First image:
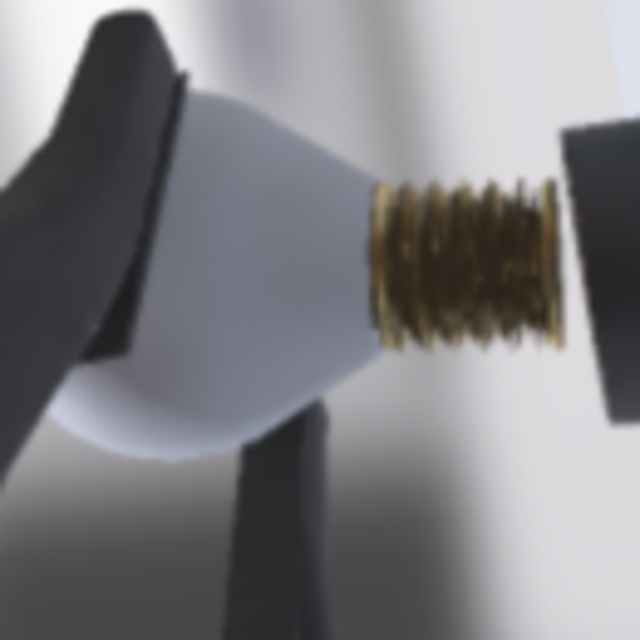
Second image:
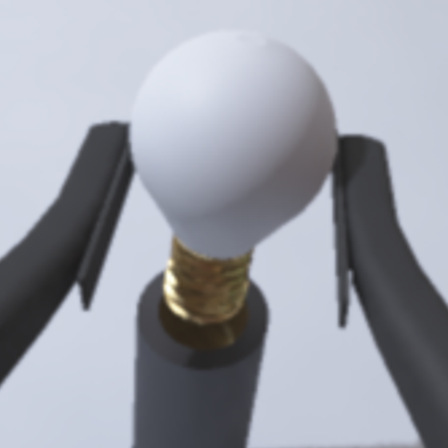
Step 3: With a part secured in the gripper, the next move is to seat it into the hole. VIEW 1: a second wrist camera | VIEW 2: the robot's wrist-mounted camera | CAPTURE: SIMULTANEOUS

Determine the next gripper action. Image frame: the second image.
Swing the part's tail end 4 degrees left and 6 degrees towards the camera, pivoting on its leading end. Shift the part 2 mm towards the camera. Then push it straight in.
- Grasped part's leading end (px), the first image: (561, 263)
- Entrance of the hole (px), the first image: (583, 274)
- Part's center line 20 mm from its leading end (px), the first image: (309, 267)
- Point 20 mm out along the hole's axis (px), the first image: (324, 306)
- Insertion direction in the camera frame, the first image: [0.96, -0.16, -0.22]
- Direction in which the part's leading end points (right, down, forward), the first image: [0.96, -0.05, -0.27]
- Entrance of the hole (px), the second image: (203, 310)
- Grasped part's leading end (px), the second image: (203, 294)
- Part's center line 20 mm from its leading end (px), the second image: (221, 198)
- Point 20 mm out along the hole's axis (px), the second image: (212, 221)
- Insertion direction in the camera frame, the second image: [-0.11, 0.86, 0.49]
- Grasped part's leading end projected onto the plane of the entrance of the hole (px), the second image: (203, 300)
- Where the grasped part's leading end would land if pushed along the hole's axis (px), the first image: (580, 260)
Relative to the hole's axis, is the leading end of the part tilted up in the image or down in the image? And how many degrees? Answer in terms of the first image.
6 degrees down
